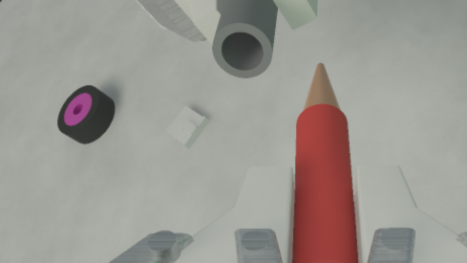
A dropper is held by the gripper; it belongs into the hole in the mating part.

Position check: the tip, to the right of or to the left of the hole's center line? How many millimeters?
Right, 21 mm
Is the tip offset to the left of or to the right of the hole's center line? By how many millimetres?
Right, 21 mm
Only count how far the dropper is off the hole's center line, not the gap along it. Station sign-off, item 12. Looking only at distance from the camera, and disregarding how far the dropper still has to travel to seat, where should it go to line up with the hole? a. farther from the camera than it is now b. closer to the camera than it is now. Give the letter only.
b
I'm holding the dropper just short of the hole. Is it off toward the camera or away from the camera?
It's off away from the camera.
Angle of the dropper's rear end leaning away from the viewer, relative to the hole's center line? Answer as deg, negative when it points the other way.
2
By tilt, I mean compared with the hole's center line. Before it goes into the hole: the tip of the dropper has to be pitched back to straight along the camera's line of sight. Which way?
Away from the lens
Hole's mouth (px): [242, 51]
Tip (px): [320, 66]
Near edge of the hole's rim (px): [243, 32]
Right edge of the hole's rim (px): [263, 54]
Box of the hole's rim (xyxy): [221, 31, 263, 70]
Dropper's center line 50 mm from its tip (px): [323, 198]
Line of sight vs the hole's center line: 30 degrees
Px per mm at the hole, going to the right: 3.8
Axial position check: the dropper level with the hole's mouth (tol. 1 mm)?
Yes
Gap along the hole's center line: 0 mm
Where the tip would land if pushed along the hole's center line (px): [320, 65]
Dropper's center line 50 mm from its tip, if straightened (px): [321, 192]
